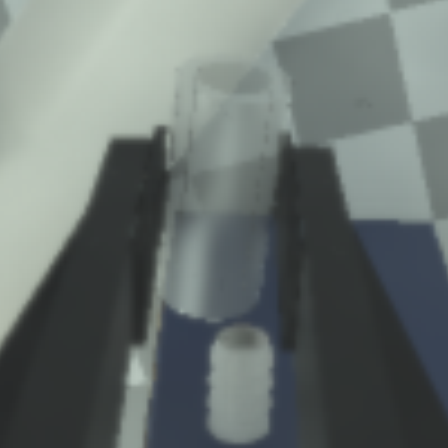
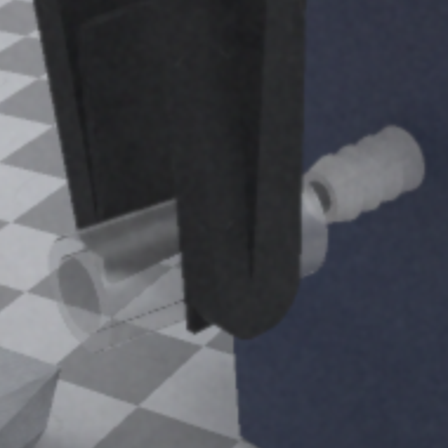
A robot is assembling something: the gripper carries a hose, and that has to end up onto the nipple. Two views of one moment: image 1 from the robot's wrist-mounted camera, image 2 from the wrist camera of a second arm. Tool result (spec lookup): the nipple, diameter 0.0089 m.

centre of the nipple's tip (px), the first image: x=243, y=338
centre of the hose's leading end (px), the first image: x=207, y=290
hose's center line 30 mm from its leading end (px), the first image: x=235, y=78
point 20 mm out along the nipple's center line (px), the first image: x=250, y=207
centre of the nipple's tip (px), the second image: x=318, y=197
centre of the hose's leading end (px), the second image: x=293, y=220
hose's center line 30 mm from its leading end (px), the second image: x=80, y=294
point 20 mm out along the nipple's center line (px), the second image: x=196, y=255
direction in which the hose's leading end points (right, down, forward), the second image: [0.84, -0.33, 0.44]
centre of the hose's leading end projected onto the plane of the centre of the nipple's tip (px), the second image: x=346, y=194
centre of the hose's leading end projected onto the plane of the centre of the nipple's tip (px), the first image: x=205, y=346

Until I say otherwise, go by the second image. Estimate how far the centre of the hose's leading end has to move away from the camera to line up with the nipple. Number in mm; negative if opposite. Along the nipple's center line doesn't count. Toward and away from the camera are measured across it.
5.3

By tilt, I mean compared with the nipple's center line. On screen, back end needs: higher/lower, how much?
Lower, 5.5°

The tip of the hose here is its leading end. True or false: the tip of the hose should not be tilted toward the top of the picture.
False

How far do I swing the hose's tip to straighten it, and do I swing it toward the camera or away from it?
1.6°, away from the camera

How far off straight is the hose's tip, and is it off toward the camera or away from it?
1.6°, toward the camera
